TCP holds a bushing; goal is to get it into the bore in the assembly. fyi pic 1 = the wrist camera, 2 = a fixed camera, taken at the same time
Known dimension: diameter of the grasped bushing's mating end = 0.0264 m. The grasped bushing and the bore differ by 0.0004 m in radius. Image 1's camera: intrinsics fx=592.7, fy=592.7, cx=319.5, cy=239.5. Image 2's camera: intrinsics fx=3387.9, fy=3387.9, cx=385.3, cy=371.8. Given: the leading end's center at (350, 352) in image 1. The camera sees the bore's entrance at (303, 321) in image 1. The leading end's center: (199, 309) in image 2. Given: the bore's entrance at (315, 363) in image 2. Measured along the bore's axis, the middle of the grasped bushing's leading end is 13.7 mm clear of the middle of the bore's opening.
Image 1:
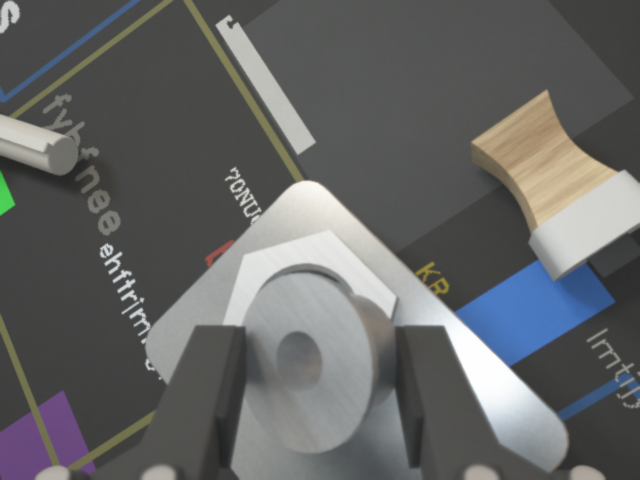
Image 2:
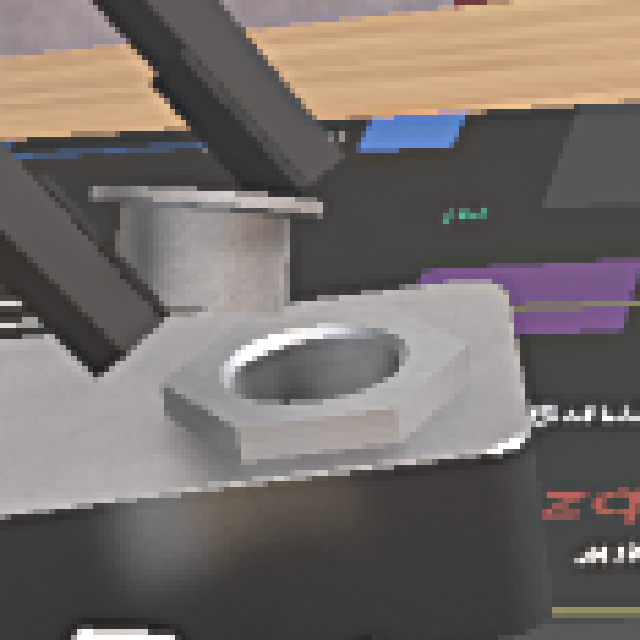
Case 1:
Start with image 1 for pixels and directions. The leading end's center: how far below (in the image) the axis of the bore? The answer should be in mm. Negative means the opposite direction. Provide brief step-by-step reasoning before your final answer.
Leading end at (350, 352), bore at (303, 321)
Gap along the axis ≈ 13.7 mm
Pushed straight in, it lands at (362, 353)
Its miss has a component of 32.7 px toward the bottom of the picture
Scale that way ≈ 4.02 px/mm
Offset = 32.7 / 4.02 = 8.1 mm
Answer: 8.1
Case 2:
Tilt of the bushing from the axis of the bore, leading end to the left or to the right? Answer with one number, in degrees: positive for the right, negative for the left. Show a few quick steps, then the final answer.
Leading end at (350, 352)
10 mm back along its center line: (322, 357)
If it were straight, that would be at (340, 351)
The difference has a component of 18.6 px to the left
At about 4.61 px/mm, that's 18.6 / 4.61 = 4.0 mm
Its back end leans asin(4.0 / 10) = 24° that way, so its leading end points to the right
Answer: 24
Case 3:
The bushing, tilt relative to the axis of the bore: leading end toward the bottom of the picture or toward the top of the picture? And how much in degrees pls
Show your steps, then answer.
Leading end at (350, 352)
10 mm back along its center line: (322, 357)
If it were straight, that would be at (340, 351)
The difference has a component of 5.5 px toward the bottom of the picture
At about 4.84 px/mm, that's 5.5 / 4.84 = 1.1 mm
Its back end leans asin(1.1 / 10) = 6° that way, so its leading end points toward the top of the picture
Answer: 6° up
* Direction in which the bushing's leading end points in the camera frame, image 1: [0.62, 0.04, 0.78]
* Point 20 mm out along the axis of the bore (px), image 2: (297, 245)
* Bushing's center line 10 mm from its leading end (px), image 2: (203, 245)
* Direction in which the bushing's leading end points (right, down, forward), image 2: [-0.07, 1.00, 0.02]
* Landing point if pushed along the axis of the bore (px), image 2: (212, 390)
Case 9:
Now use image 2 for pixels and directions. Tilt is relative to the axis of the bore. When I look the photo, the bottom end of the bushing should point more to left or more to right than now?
right
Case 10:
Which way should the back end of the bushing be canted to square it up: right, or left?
It should be canted left.
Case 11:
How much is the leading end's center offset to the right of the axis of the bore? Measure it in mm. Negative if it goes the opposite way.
-16.5
